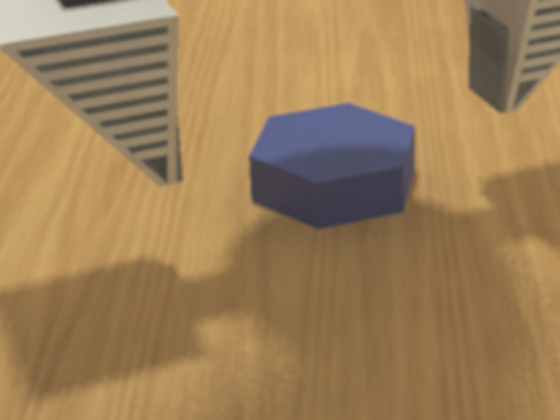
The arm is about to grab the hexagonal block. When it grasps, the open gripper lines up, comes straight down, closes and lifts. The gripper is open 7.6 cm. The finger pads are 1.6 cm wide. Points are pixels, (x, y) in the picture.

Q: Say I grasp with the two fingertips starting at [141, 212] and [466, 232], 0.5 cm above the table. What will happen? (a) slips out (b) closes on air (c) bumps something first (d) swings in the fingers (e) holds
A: a
